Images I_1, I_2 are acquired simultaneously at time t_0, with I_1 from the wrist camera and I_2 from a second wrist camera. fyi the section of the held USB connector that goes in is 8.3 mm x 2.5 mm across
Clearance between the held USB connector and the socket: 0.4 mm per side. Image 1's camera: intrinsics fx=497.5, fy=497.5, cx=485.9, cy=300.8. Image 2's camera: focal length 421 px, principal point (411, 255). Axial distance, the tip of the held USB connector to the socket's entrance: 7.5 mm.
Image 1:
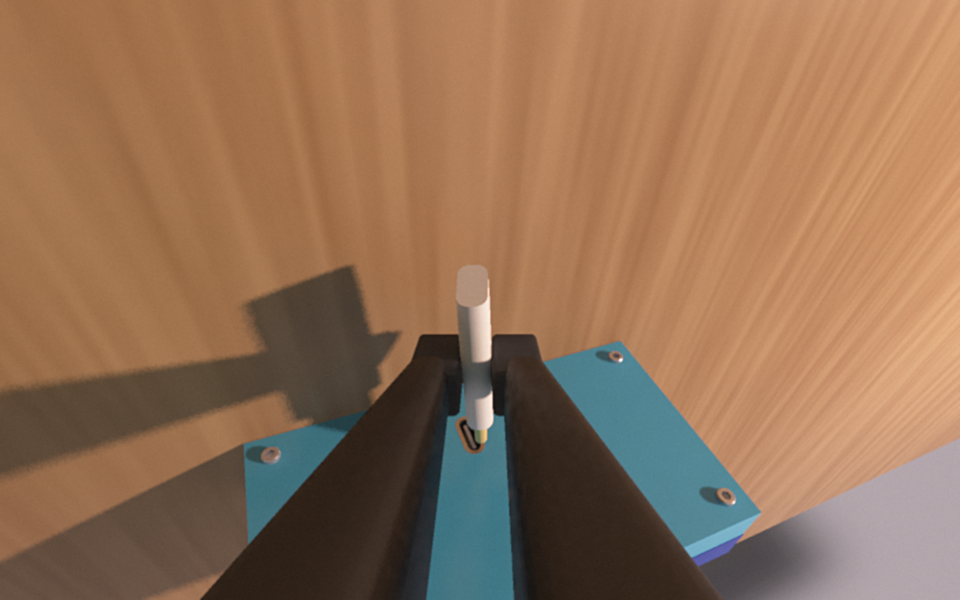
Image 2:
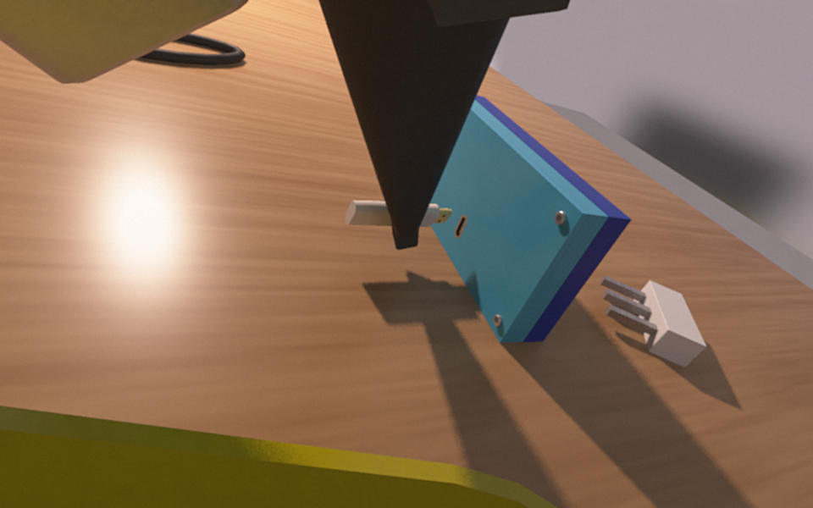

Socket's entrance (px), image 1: (469, 434)
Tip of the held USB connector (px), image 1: (481, 427)
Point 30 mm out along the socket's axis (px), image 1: (475, 347)
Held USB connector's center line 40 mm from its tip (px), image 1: (472, 292)
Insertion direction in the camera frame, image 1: [-0.06, 0.75, 0.65]
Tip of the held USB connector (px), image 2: (447, 216)
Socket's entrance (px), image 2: (460, 226)
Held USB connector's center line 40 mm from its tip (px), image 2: (354, 212)
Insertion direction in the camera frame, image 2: [0.90, 0.05, 0.44]
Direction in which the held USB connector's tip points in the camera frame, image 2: [0.87, -0.02, 0.49]
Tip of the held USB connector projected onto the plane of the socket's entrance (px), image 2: (463, 217)
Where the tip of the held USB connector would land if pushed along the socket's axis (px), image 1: (479, 446)
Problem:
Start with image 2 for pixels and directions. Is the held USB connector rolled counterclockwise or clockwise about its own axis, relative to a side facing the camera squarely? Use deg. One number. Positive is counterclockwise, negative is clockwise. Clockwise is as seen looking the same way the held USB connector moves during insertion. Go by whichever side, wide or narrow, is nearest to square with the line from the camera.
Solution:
35
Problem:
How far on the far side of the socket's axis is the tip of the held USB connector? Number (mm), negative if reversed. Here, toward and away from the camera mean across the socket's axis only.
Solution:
-1.1
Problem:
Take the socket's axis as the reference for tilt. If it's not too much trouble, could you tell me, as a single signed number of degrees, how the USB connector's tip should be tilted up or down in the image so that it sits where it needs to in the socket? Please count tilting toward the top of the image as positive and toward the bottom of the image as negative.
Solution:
-3°
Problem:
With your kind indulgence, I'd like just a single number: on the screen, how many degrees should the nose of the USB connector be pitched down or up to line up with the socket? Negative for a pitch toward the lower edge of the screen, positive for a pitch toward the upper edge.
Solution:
-3°
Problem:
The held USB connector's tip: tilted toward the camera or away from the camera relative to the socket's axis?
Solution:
Away
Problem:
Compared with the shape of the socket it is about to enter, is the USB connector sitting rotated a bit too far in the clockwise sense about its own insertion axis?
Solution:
Yes
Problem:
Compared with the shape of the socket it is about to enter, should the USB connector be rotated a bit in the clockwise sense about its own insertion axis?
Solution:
No
